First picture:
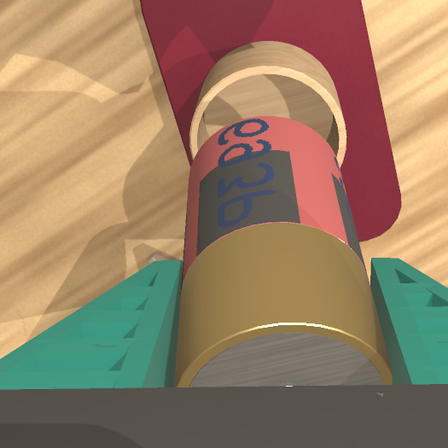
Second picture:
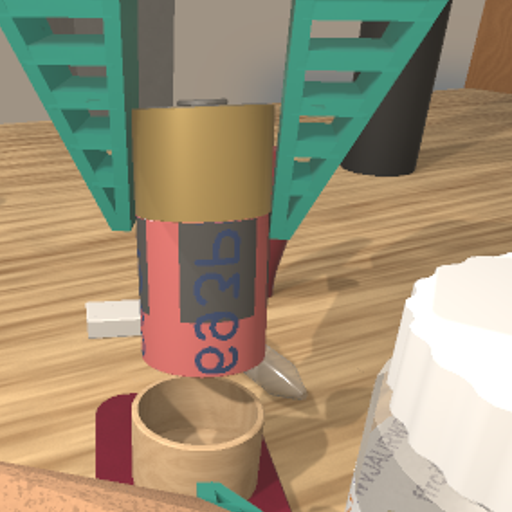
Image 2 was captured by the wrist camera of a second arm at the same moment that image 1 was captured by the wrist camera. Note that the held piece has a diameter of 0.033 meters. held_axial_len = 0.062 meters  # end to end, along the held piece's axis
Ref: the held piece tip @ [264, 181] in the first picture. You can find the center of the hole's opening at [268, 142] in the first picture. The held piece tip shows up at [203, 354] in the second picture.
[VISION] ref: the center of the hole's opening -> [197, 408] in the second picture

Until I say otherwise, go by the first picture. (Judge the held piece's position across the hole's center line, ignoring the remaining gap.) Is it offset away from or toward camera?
Away

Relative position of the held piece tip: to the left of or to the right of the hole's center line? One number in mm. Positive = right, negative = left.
-0.5

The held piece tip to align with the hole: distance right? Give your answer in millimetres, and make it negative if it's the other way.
0.5

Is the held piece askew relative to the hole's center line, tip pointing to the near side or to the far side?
near side

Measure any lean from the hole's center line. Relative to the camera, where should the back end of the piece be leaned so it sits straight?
Toward the camera

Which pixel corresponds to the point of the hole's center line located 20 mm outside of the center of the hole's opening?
[267, 177]

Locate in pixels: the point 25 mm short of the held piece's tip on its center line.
[271, 254]

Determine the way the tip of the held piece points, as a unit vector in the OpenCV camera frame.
[-0.07, -0.50, 0.86]

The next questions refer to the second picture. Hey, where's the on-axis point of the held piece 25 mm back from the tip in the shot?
[202, 262]

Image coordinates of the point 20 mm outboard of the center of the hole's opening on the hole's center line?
[200, 345]

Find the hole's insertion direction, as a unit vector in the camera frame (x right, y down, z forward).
[0.00, 0.84, 0.54]

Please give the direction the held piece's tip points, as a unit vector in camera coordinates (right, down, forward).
[0.03, 0.91, 0.41]

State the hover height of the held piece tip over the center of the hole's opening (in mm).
15.5

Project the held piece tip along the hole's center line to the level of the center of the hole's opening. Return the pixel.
[200, 401]

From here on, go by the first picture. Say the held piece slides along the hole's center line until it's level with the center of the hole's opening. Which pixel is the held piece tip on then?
[265, 154]
